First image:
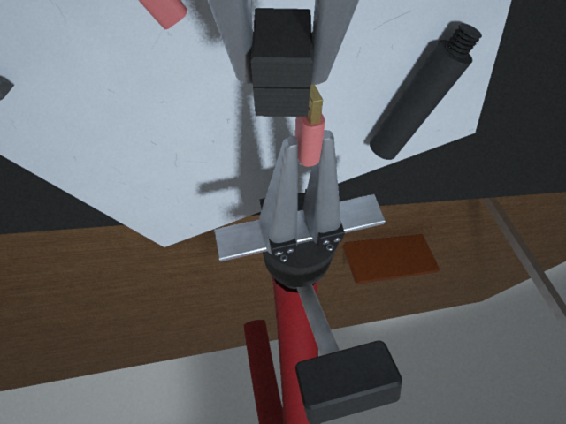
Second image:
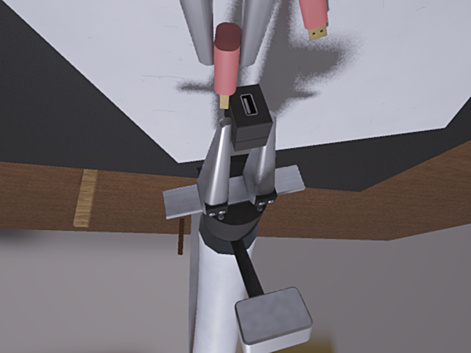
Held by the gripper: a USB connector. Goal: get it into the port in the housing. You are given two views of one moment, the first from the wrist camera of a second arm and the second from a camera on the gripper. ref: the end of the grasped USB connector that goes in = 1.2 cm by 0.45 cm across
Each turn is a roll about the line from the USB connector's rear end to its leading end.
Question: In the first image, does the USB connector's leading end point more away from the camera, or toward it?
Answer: Toward
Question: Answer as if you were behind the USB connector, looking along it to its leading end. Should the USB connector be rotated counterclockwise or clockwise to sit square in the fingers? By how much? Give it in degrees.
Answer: Counterclockwise, 3 degrees
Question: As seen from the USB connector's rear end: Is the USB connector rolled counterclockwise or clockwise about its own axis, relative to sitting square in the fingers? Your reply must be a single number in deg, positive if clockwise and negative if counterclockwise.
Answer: +3
